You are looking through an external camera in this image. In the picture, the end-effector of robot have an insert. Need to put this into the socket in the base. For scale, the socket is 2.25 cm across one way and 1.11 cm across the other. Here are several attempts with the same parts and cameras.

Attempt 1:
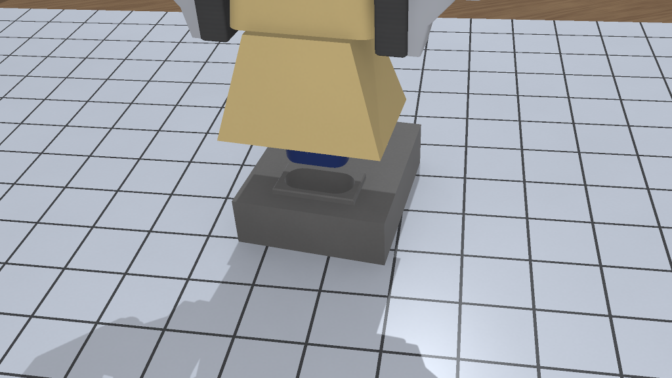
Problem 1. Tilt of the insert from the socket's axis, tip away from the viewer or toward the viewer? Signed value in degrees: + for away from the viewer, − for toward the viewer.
0

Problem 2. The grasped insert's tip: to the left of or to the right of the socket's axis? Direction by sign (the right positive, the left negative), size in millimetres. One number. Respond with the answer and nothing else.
0.0

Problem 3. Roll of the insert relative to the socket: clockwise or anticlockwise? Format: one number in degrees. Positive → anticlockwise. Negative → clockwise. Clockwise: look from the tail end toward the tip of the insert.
0

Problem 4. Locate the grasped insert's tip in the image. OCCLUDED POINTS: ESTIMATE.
[317, 158]

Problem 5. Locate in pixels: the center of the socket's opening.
[319, 180]

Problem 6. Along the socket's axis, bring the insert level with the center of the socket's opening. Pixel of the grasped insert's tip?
[319, 180]

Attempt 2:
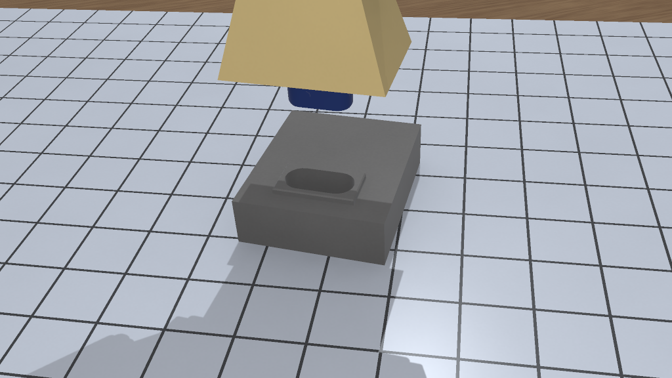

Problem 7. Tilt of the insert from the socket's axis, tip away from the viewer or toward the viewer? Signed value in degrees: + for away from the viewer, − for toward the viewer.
0

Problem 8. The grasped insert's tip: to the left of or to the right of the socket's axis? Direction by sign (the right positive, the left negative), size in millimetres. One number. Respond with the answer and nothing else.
2.1

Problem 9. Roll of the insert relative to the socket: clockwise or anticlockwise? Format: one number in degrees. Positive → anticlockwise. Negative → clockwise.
0

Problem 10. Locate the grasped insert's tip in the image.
[320, 102]

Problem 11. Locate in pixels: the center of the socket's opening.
[319, 180]

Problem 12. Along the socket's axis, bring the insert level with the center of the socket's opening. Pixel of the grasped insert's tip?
[325, 170]

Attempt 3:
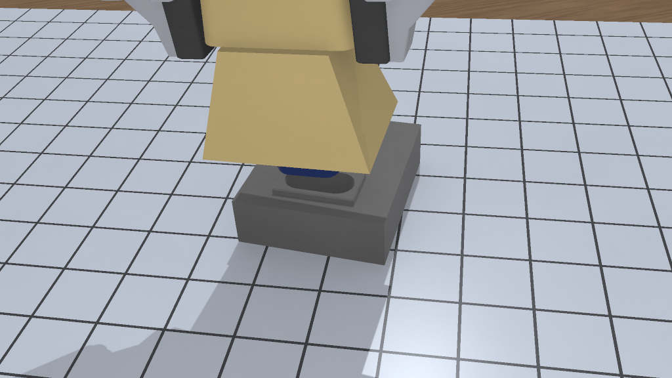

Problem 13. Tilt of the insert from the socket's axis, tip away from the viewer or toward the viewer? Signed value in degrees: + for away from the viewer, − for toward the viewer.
3

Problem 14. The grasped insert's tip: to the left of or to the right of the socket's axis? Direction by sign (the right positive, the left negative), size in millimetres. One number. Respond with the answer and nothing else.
-2.7

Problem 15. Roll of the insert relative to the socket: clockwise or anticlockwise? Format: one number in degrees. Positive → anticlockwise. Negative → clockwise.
0

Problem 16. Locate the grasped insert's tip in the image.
[309, 168]

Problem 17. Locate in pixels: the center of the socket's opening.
[319, 180]

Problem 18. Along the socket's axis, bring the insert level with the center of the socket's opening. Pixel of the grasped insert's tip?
[312, 195]

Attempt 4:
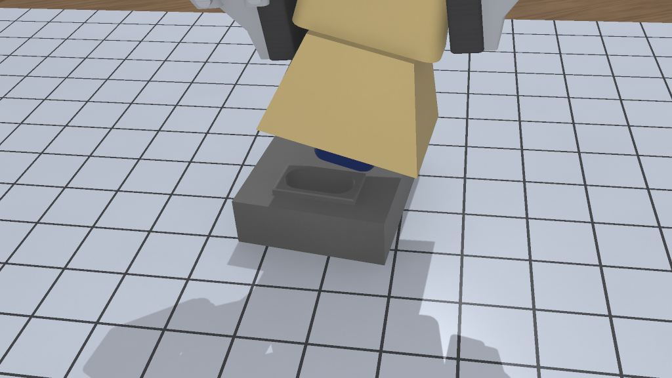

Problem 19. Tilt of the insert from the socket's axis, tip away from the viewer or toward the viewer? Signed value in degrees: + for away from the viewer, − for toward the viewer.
4

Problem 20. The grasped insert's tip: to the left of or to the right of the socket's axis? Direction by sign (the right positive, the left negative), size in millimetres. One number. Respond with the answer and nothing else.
8.1

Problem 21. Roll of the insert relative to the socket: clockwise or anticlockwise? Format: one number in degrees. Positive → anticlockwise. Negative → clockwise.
0

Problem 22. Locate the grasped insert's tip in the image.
[344, 158]

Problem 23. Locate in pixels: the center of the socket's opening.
[319, 180]

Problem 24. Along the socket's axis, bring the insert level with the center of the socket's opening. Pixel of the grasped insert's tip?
[345, 174]

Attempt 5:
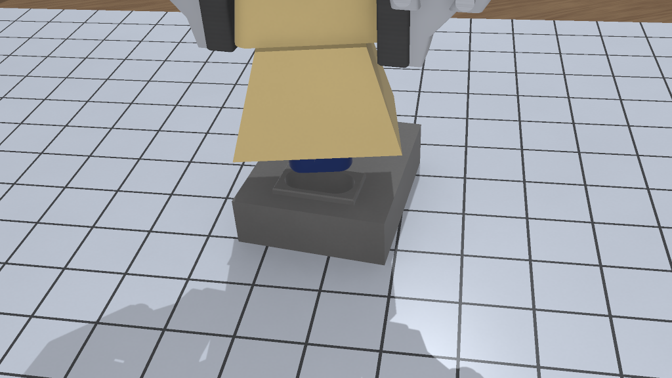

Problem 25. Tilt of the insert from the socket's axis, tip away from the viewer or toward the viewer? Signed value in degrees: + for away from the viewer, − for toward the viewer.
0

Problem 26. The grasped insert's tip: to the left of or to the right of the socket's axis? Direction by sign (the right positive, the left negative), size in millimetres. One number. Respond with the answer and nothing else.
0.8

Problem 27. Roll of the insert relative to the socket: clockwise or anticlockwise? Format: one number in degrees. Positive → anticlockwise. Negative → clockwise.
17

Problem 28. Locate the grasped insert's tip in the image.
[320, 164]

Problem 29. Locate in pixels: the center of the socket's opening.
[319, 180]

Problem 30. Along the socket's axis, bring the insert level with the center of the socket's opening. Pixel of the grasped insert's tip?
[321, 176]
